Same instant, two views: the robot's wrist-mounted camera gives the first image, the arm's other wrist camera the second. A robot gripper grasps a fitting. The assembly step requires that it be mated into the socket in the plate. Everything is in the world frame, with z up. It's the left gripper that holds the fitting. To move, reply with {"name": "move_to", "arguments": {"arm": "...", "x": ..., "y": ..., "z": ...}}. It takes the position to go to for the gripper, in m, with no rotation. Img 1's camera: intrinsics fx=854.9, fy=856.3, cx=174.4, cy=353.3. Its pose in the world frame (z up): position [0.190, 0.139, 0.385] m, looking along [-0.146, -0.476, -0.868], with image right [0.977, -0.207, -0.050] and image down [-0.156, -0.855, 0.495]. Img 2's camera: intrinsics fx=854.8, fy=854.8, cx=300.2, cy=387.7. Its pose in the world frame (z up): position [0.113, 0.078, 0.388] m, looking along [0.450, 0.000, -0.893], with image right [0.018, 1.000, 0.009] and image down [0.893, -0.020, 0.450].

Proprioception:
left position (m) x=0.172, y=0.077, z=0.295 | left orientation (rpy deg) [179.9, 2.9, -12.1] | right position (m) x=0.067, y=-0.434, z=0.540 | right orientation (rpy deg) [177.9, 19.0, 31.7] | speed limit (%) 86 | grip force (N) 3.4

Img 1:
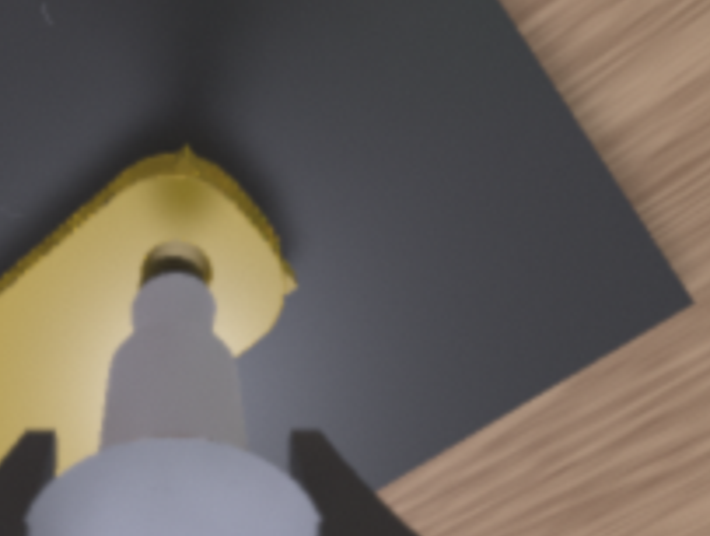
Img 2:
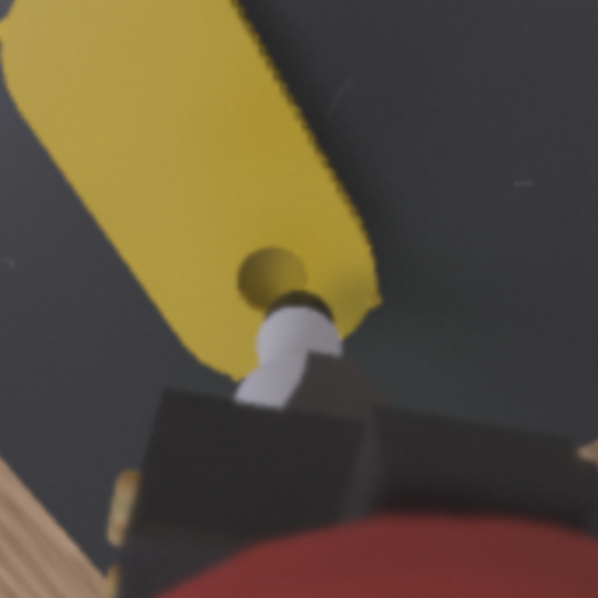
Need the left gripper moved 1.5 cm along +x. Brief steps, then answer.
Now at x=0.172, y=0.077, z=0.295
Move by x=0.015, y=0.000, z=0.000
x: 0.172 + 0.015 = 0.187
y: 0.077 + 0.000 = 0.077
z: 0.295 + 0.000 = 0.295
Answer: {"name": "move_to", "arguments": {"arm": "left", "x": 0.187, "y": 0.077, "z": 0.295}}
